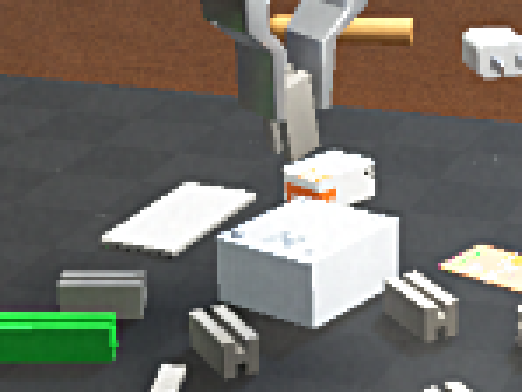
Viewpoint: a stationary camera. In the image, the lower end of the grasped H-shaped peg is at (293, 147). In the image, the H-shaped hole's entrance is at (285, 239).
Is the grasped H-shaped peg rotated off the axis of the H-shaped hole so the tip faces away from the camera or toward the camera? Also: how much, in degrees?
Away, 18°
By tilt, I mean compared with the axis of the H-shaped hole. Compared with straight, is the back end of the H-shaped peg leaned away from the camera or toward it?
Toward the camera
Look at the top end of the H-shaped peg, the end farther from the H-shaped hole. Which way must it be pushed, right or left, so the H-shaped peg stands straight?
Right
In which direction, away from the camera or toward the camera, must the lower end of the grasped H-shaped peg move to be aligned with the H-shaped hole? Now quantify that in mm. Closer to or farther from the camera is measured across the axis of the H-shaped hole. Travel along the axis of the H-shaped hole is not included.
Hard to tell from this view: probably between 6 mm toward and 9 mm away. I'd look again from closer, or from another side.
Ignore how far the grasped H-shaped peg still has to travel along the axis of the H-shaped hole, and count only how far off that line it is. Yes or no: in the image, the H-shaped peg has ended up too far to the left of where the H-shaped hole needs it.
No
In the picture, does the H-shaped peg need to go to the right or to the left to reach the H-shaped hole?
It needs to go to the left.
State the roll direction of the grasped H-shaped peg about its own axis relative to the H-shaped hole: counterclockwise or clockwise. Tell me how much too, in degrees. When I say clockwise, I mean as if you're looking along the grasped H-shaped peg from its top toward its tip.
Can't tell exactly from this view: probably between 26° clockwise and 18° counterclockwise. A closer look or another angle would help.
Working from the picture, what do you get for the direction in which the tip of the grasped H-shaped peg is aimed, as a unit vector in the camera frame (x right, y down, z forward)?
[0.12, 0.77, 0.63]
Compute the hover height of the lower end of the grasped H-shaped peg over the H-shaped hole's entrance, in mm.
38 mm
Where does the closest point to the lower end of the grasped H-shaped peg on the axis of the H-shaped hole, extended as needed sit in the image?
(282, 141)
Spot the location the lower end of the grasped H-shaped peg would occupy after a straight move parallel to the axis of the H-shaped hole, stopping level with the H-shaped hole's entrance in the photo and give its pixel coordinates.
(296, 245)
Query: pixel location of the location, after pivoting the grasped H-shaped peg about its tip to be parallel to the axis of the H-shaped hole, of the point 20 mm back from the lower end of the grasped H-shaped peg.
(292, 92)
